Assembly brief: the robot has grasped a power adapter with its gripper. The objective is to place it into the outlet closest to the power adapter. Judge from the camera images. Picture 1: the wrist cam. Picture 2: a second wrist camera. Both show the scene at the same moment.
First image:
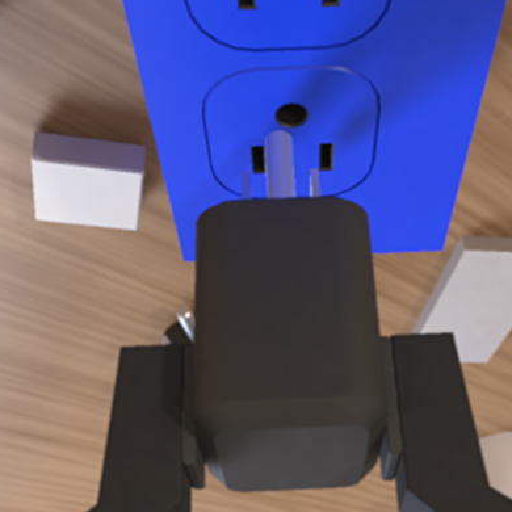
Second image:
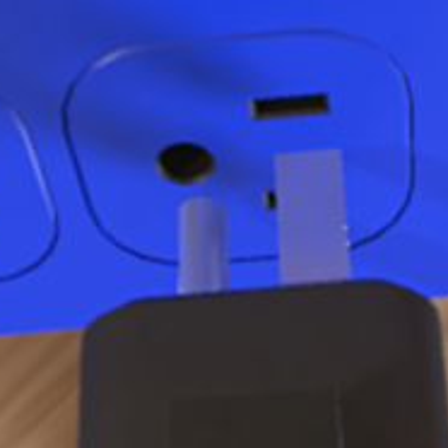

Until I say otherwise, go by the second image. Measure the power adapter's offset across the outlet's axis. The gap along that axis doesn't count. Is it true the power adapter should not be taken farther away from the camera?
Yes

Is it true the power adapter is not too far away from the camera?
No

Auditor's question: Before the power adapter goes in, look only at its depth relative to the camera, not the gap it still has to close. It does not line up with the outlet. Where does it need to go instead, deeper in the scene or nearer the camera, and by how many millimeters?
Nearer the camera, 2 mm

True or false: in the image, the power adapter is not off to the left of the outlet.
True
